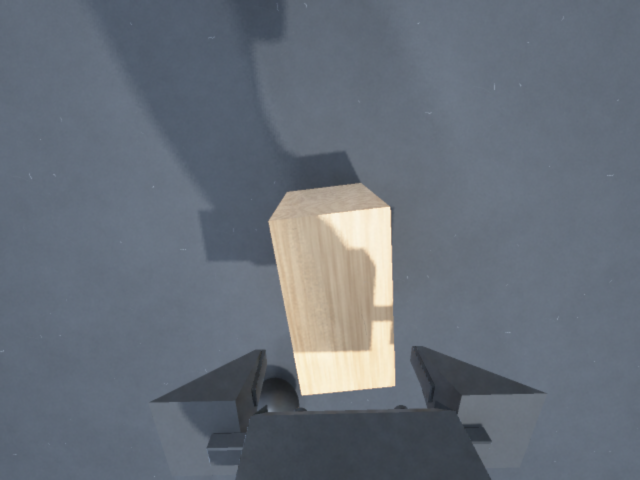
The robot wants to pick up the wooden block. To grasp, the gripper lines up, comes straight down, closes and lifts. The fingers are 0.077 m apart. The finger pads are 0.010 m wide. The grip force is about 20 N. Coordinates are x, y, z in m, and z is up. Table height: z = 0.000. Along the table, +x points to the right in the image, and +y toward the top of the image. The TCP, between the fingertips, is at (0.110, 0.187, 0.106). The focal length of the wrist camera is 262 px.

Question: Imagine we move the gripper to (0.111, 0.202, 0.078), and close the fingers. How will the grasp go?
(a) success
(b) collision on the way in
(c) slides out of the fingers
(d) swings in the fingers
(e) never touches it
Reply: a

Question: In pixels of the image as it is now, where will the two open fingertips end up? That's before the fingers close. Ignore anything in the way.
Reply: (274, 302) and (399, 299)

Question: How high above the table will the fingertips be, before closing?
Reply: 0.078 m

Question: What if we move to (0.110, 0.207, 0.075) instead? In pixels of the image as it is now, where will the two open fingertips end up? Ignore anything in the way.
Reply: (273, 292) and (397, 289)

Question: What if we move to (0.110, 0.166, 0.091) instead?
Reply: (273, 363) and (398, 361)
